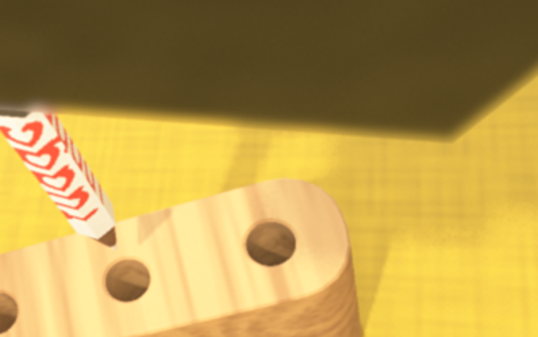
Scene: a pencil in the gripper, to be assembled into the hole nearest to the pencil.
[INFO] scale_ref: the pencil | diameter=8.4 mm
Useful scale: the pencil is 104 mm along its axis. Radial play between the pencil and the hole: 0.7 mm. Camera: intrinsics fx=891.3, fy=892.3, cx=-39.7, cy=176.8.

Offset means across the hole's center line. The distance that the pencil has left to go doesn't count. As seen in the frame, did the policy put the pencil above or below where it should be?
Above

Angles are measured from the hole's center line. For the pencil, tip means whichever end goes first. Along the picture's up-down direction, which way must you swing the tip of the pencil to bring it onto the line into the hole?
Downward

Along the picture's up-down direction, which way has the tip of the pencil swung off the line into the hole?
Upward

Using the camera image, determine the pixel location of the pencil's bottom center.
[115, 248]

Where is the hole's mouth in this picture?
[127, 279]

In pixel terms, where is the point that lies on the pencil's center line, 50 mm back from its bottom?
[35, 132]

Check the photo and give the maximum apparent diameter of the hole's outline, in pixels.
46 px

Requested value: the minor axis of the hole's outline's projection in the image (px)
42 px

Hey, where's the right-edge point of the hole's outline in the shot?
[149, 275]

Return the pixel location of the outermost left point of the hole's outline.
[104, 282]

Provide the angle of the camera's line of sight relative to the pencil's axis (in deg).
26°

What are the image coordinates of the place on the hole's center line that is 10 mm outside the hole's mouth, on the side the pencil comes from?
[114, 261]

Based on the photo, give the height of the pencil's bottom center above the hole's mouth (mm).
12 mm

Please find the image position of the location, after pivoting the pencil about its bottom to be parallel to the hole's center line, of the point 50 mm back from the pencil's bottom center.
[32, 125]

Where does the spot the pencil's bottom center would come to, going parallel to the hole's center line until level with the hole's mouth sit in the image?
[130, 270]
